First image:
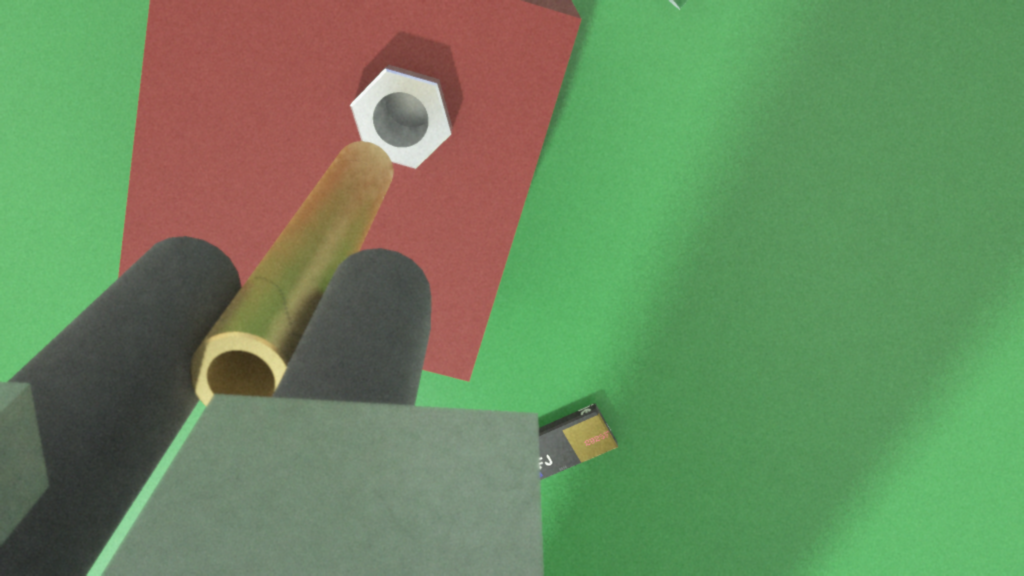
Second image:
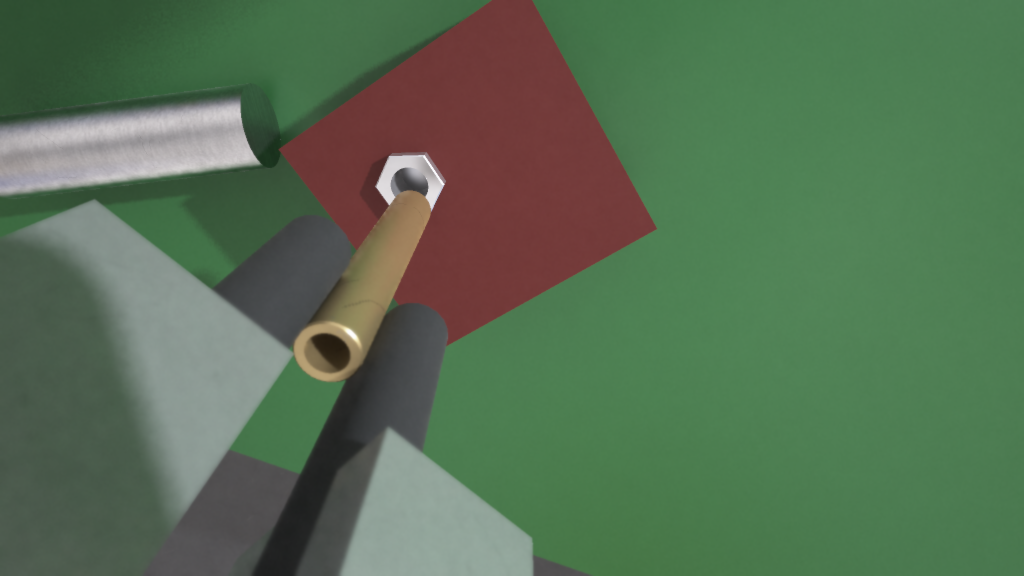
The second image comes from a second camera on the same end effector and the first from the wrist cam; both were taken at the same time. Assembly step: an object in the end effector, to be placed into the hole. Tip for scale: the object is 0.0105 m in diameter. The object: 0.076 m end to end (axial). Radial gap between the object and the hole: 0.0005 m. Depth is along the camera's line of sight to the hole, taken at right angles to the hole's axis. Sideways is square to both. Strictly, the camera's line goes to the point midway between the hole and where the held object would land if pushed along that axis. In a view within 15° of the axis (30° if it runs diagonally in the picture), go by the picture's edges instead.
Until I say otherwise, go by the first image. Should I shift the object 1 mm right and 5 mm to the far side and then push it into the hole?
Not yet. That move goes the wrong way. Move the object 1 mm right and 5 mm to the near side. Then guide it straight in.
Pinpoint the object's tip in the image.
[364, 169]
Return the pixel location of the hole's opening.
[400, 120]
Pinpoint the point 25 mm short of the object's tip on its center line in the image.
[337, 215]
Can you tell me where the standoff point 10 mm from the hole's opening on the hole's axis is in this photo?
[394, 131]
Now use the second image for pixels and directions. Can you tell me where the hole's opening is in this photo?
[409, 186]
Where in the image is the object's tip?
[411, 209]
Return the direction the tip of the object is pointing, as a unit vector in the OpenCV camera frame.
[0.01, -0.40, 0.91]
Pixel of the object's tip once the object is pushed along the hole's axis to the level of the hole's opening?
[424, 186]
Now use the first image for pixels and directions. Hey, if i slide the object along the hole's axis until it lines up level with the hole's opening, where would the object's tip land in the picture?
[384, 135]
